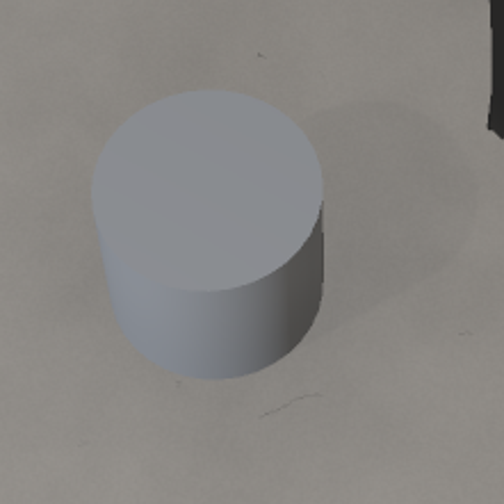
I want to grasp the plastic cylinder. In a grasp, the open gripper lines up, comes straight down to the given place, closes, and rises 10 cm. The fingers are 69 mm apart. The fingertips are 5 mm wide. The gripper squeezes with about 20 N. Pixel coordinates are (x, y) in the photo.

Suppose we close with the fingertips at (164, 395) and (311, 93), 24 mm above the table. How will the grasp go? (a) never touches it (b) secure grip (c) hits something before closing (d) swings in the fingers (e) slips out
b
